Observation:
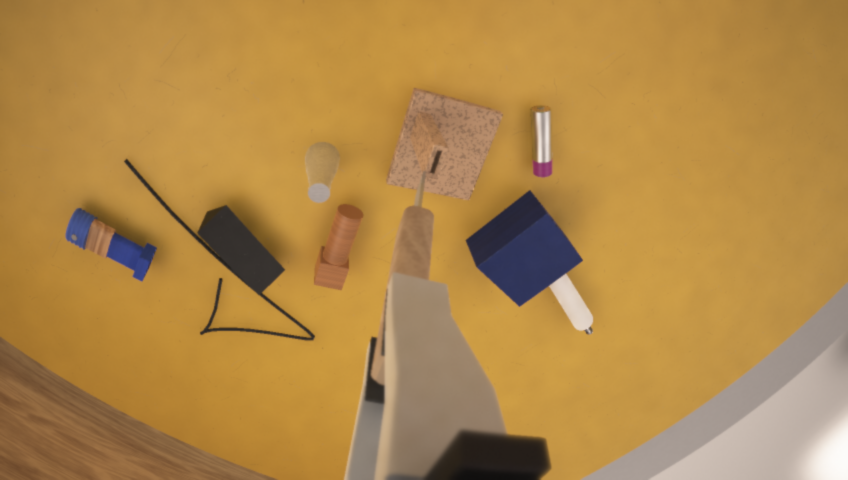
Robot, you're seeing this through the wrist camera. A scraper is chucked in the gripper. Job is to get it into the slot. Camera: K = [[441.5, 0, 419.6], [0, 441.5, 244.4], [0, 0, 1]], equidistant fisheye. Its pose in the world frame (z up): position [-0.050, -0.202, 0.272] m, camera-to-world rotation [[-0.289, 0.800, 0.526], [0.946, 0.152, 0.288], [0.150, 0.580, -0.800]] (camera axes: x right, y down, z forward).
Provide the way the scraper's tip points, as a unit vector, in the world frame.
[-0.12, 0.20, -0.97]
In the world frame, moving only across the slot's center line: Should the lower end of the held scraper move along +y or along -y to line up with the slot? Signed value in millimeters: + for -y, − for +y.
-5.0
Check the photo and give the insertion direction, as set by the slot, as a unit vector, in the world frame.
[0.00, 0.00, -1.00]
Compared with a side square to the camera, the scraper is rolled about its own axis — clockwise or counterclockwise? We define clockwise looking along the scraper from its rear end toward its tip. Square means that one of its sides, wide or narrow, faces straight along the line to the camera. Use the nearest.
clockwise
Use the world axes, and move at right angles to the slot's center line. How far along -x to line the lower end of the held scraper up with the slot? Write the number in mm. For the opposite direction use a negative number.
+11.0
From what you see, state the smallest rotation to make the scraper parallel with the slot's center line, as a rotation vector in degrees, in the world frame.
[-11, -7, 0]
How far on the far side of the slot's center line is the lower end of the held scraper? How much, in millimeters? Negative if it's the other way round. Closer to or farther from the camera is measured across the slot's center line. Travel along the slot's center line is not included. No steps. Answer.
+5.9
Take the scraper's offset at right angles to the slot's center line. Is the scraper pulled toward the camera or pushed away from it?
pushed
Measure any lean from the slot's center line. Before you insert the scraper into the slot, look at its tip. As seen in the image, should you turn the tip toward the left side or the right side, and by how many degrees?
The left side, 13 degrees
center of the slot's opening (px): [436, 162]
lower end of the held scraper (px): [421, 179]
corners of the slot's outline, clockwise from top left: [437, 150], [442, 151], [434, 174], [429, 173]
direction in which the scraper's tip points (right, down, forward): [0.07, -0.63, 0.77]
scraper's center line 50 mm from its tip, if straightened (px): [438, 231]
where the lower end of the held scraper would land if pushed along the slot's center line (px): [421, 178]
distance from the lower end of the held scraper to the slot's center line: 12.1 mm
